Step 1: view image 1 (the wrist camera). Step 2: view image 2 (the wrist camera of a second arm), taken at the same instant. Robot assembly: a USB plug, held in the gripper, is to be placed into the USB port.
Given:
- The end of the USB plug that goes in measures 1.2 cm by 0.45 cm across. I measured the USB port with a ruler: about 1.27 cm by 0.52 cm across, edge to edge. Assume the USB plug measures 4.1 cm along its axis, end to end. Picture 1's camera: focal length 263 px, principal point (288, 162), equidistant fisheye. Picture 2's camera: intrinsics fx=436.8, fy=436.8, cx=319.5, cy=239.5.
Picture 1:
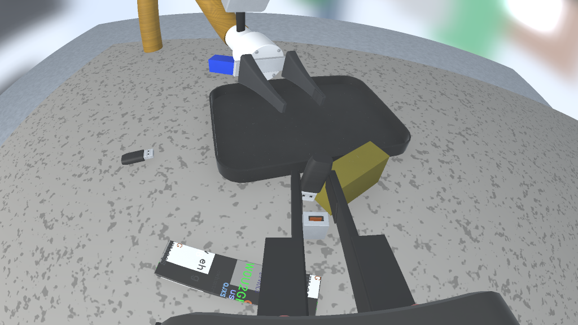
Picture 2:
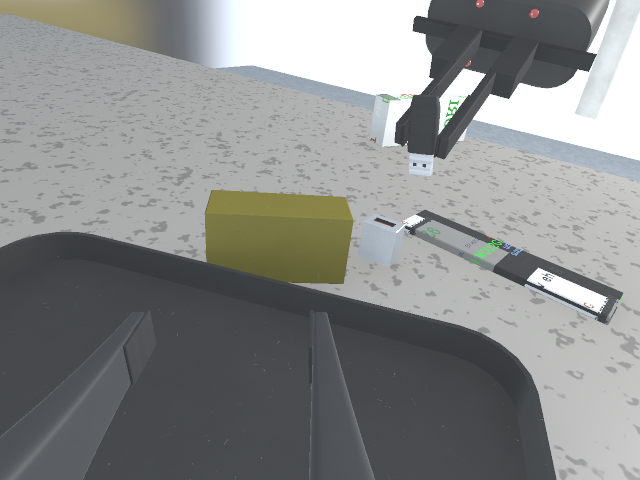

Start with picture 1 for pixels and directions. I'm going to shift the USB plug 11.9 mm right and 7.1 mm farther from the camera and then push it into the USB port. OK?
Not yet. Swing the USB plug's back end 9 degrees left, pivoting on its tip. Then make that move, and guide it straight in.

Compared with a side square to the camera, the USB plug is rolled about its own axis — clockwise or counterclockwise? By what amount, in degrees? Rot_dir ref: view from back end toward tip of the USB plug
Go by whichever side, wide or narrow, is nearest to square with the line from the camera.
22 degrees counterclockwise
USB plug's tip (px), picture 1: (304, 198)
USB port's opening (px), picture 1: (316, 218)
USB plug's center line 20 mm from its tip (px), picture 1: (313, 180)
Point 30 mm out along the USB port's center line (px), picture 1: (322, 196)
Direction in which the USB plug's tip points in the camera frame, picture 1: [-0.22, 0.68, 0.70]
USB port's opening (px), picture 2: (384, 222)
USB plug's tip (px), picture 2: (420, 174)
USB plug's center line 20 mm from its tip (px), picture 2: (422, 137)
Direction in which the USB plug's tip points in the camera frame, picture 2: [0.03, 0.91, 0.42]
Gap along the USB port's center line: 33.0 mm
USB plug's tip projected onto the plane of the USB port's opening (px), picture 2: (408, 227)
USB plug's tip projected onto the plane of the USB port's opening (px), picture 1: (300, 222)
